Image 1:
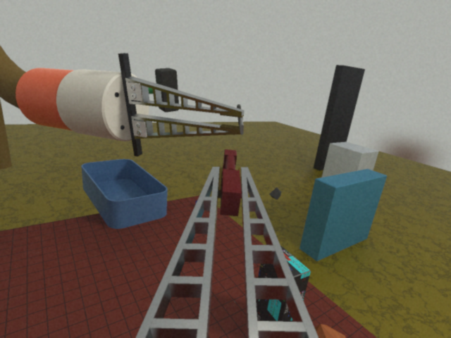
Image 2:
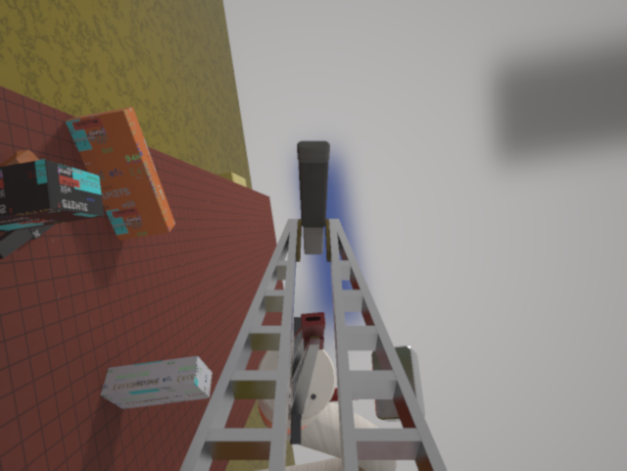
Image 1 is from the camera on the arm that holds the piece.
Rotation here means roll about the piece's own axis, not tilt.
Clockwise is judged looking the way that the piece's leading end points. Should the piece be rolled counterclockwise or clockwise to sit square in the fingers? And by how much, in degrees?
Counterclockwise, 5 degrees
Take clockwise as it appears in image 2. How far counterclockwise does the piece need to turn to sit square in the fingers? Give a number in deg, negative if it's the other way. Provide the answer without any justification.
-5
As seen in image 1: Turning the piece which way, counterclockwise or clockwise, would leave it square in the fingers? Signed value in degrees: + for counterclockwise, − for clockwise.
5
